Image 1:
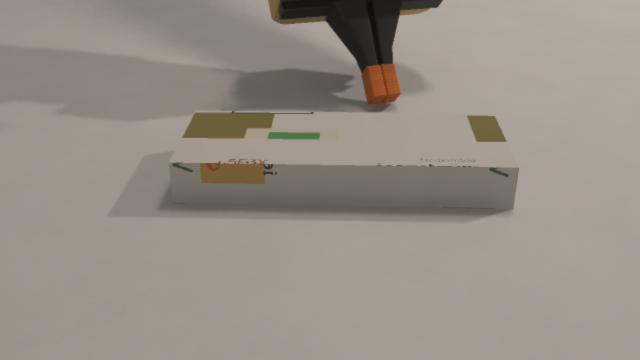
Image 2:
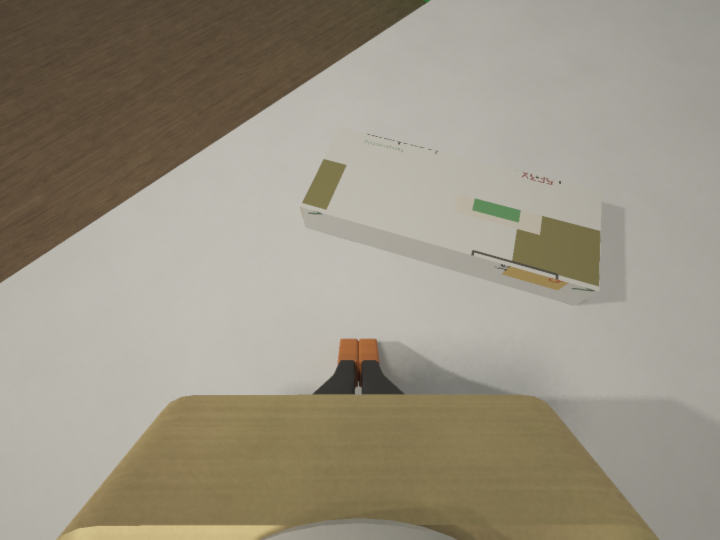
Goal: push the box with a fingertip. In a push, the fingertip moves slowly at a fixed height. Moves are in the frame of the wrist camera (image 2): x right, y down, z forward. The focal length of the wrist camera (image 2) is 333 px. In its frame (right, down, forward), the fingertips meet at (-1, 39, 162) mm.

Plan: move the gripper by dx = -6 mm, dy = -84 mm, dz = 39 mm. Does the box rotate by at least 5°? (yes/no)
yes

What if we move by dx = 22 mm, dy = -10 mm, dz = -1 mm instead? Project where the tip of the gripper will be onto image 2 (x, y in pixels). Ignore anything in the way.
(404, 331)

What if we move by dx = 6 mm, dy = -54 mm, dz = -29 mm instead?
(372, 234)
